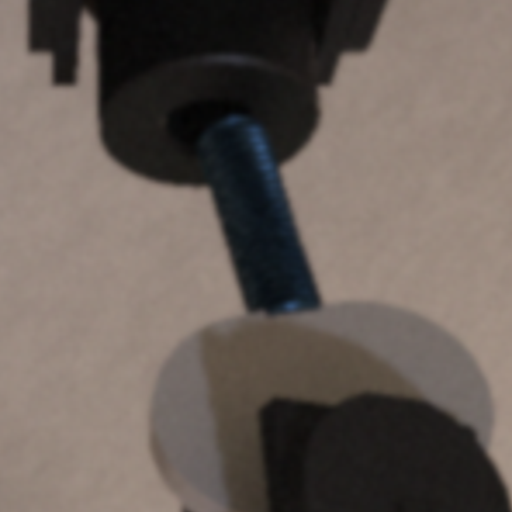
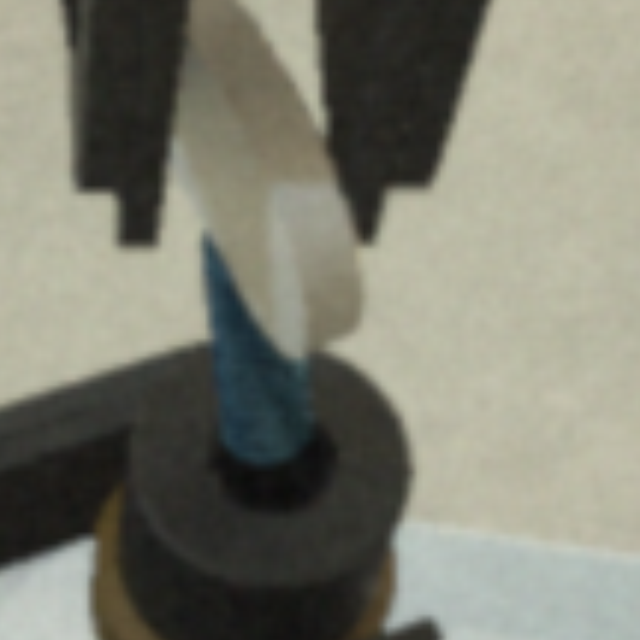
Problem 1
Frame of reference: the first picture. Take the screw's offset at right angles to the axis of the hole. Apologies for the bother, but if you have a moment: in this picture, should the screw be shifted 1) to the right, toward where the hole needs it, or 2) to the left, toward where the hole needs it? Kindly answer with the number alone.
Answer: 2
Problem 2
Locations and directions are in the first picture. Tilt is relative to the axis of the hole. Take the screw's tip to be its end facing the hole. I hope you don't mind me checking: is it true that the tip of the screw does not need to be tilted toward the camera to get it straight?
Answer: No
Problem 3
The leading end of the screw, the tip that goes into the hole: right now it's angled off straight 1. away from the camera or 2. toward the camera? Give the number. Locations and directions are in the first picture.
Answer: 1
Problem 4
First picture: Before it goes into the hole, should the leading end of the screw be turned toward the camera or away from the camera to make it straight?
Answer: toward
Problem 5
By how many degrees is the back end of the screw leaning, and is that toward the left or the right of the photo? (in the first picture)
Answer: 10°, toward the right.
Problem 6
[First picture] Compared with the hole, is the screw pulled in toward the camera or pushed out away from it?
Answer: Pushed out
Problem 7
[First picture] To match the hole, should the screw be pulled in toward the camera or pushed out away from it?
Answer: Pulled in
